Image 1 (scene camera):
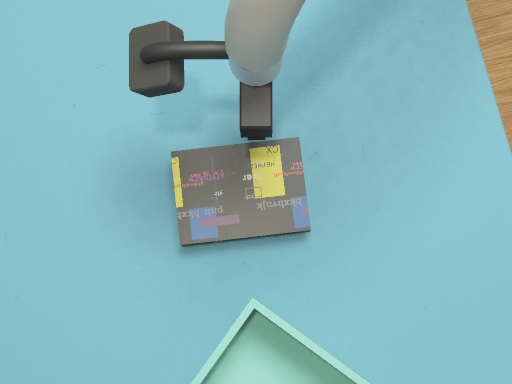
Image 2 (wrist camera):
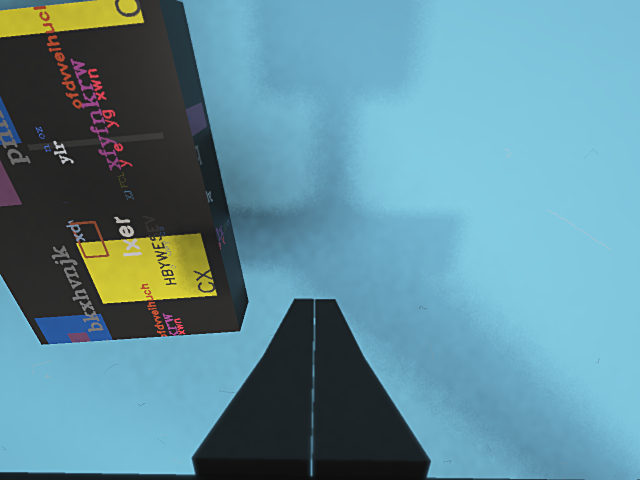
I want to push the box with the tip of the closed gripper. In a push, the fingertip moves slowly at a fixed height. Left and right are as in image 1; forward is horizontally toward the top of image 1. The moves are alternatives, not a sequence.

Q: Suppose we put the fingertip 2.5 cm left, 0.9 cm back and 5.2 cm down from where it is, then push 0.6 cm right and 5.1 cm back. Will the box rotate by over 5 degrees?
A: No

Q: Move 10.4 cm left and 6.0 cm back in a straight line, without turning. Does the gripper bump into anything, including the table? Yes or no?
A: No

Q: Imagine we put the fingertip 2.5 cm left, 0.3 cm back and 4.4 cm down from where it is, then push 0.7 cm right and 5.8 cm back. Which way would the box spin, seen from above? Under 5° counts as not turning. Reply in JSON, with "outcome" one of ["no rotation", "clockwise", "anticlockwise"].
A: {"outcome": "no rotation"}

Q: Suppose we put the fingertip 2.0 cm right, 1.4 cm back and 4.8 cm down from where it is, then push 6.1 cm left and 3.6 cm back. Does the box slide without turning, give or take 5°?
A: No

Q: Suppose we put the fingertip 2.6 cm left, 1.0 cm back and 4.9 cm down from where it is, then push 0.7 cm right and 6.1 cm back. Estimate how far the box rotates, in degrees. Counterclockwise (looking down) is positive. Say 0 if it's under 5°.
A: 0

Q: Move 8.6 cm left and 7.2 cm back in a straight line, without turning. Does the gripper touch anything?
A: No.

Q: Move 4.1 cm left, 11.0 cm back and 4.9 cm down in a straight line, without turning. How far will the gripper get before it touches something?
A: About 9.1 cm

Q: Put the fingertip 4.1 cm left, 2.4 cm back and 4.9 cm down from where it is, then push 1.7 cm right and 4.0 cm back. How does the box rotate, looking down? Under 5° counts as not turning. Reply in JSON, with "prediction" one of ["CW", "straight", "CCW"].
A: {"prediction": "straight"}

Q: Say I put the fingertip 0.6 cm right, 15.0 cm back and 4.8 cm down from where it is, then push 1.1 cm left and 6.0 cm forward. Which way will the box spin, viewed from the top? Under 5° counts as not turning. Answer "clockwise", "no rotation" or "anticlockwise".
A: anticlockwise

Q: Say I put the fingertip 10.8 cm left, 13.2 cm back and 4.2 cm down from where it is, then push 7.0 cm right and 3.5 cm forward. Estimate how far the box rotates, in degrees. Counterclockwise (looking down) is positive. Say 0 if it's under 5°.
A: 0
